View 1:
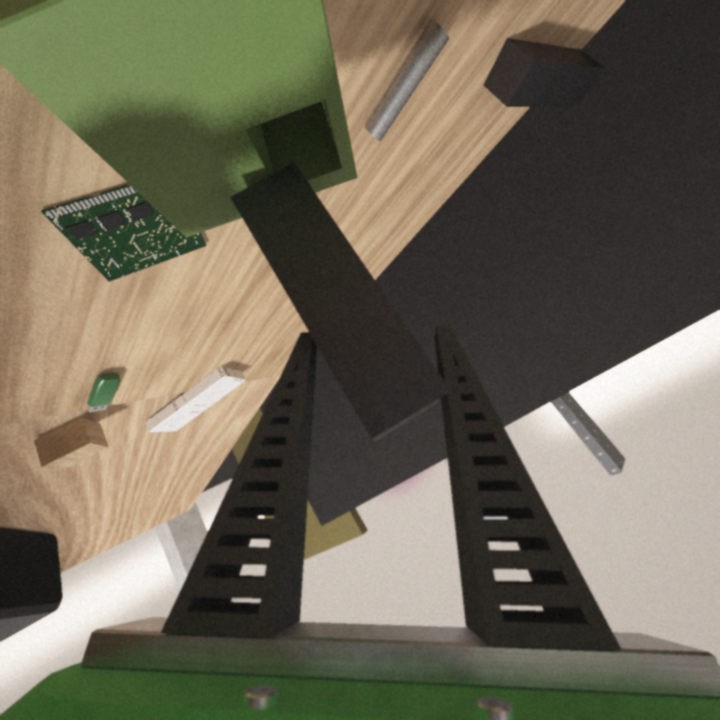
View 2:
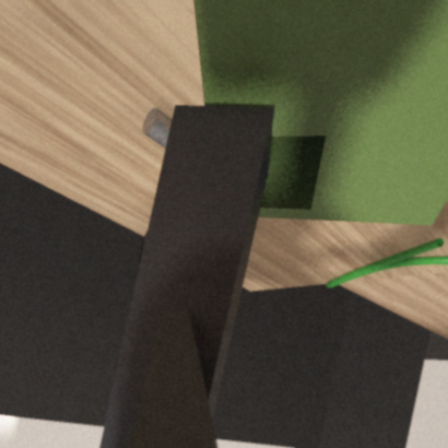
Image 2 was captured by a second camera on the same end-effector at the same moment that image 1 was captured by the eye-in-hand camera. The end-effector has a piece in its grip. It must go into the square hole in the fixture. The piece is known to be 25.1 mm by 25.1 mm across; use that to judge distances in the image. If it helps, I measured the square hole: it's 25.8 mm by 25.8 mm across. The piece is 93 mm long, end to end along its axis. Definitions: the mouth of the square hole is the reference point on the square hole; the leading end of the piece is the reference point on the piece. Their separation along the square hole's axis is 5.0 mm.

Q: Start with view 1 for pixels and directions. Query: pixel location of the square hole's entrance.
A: x=298, y=150

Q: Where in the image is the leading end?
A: x=274, y=204

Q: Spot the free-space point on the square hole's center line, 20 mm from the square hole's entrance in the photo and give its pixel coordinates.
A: x=311, y=198

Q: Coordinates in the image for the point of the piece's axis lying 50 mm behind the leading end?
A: x=339, y=308

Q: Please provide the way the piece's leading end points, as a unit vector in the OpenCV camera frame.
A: [-0.51, -0.82, 0.26]

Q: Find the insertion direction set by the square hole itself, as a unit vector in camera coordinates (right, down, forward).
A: [-0.26, -0.93, 0.27]

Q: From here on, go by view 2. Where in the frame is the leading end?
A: x=225, y=142

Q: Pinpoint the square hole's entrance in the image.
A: x=274, y=176

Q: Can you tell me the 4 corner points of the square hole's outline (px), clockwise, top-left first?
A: x=231, y=137, x=326, y=135, x=310, y=209, x=234, y=206

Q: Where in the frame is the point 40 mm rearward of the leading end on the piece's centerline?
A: x=194, y=280

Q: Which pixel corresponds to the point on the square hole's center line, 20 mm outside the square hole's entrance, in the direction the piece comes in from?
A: x=261, y=227

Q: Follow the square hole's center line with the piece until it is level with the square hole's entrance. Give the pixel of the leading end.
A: x=229, y=128

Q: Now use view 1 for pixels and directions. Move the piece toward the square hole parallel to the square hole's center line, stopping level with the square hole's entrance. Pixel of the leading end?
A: x=271, y=194

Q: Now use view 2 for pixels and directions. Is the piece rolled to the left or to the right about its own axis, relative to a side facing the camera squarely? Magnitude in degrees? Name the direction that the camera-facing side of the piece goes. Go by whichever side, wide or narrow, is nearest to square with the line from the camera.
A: left, 12 deg

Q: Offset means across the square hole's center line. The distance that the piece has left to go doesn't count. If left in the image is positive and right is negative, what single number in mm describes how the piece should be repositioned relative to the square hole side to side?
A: -16 mm

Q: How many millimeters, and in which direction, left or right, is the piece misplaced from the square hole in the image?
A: 16 mm, left

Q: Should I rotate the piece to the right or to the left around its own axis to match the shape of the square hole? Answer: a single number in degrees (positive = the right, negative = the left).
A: -3

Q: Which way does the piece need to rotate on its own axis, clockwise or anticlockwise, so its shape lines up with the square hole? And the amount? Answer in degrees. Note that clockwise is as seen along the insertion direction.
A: anticlockwise, 3 deg

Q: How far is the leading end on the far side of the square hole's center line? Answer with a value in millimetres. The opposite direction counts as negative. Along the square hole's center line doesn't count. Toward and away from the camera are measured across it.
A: -12

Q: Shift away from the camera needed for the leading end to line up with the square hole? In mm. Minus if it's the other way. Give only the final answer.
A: +12

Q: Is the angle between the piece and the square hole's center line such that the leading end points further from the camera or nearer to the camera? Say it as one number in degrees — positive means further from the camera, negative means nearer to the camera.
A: -15

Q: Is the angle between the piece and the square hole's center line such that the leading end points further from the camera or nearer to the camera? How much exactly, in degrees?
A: nearer, 15 deg
